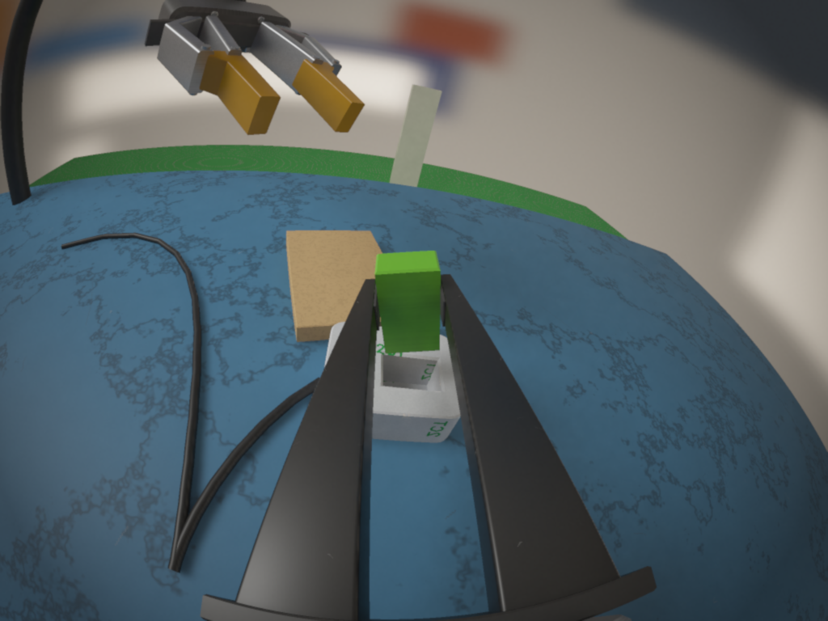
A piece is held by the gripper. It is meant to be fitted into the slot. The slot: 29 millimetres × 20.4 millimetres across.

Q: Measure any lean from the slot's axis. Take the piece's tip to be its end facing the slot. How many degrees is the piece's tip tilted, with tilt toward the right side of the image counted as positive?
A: 15°

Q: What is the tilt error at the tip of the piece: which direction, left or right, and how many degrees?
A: Right, 15°

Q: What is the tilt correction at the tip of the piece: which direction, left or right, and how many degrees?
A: Left, 15°

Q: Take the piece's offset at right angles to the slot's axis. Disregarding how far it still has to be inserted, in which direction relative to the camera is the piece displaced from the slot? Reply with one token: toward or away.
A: away

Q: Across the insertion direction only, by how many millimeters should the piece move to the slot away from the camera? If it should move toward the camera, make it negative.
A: -1.5 mm

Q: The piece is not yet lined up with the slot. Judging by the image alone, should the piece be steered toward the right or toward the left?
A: Toward the right

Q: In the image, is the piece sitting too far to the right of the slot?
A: No

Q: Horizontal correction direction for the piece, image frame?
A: right
